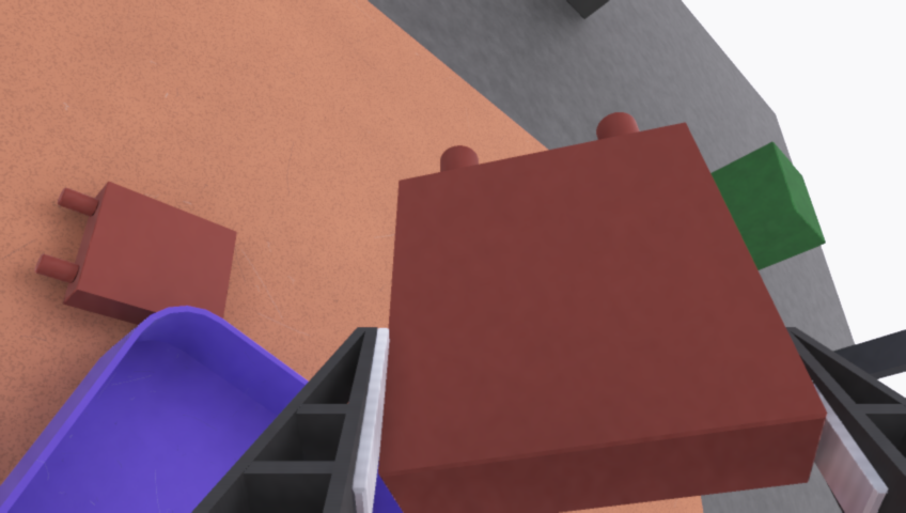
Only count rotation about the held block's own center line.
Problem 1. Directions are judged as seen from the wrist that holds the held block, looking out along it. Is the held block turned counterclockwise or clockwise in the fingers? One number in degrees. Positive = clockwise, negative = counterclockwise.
-13.4

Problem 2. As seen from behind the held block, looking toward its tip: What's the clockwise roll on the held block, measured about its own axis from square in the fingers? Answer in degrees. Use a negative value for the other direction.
-13.4

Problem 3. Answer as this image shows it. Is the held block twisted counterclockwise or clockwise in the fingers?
counterclockwise

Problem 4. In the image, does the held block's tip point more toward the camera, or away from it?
away
